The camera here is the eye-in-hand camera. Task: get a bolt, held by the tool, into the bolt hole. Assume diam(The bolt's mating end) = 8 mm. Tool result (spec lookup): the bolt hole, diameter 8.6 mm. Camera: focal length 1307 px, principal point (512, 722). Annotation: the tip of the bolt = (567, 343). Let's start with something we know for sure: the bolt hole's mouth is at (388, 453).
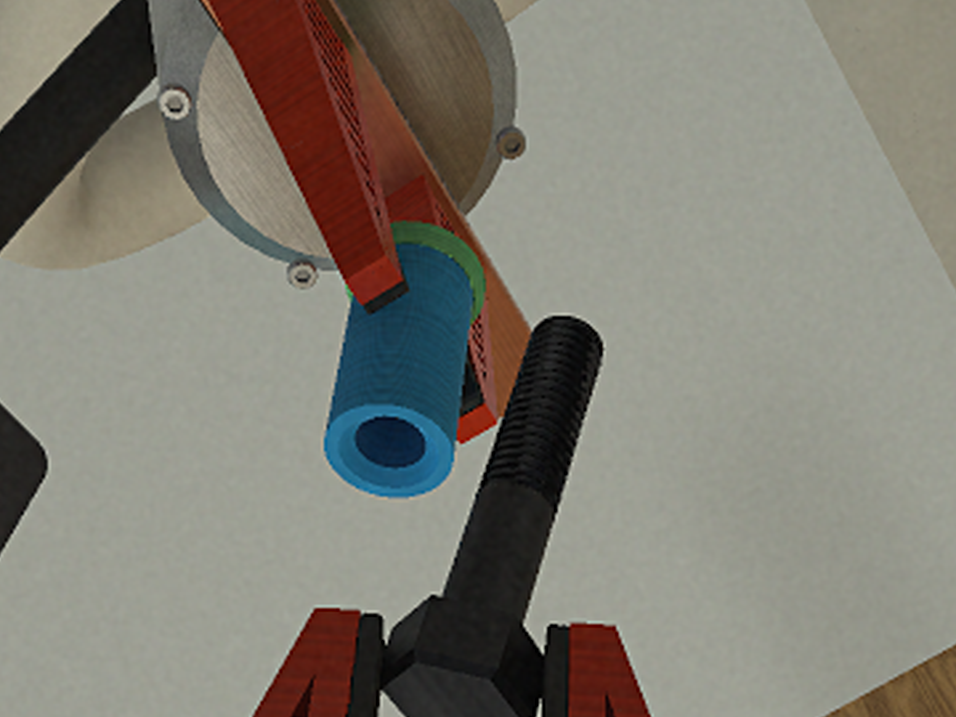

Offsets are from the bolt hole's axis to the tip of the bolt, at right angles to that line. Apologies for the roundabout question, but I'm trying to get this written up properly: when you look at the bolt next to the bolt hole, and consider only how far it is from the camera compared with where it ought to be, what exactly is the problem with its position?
It's too close to the camera
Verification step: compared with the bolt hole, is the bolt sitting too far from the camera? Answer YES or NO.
NO
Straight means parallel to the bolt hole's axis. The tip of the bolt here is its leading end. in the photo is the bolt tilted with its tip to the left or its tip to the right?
right
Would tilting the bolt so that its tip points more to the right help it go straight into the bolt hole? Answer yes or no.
no
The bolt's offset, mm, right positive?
18.3 mm
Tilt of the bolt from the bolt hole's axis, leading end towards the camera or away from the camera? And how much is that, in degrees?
2° towards
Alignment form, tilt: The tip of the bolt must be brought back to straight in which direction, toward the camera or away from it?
The tip must be brought back 2° away from the camera.
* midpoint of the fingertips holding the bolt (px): (464, 636)
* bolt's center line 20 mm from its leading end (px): (522, 484)
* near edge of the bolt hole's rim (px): (390, 426)
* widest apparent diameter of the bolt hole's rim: 73 px
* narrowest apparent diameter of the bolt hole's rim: 50 px
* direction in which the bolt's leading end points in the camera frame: [0.24, -0.82, 0.52]
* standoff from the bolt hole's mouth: 3.5 mm
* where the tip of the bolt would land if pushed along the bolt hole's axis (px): (569, 321)
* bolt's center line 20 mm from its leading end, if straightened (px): (559, 486)
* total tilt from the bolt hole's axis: 10°
